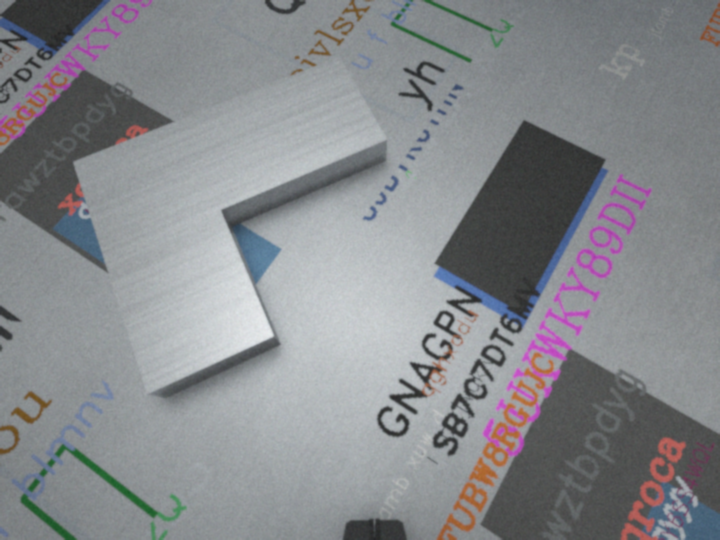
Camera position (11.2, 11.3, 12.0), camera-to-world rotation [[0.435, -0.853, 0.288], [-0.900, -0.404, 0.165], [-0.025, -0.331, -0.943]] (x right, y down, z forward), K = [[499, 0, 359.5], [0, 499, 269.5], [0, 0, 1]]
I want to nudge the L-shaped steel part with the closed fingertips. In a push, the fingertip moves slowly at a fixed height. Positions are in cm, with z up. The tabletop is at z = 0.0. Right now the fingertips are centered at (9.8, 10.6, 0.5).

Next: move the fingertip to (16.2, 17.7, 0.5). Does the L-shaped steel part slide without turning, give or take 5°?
No.

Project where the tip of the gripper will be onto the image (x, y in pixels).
(235, 156)

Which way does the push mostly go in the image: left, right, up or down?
up

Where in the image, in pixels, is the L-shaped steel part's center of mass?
(223, 202)

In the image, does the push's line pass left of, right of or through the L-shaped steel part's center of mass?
Right of it
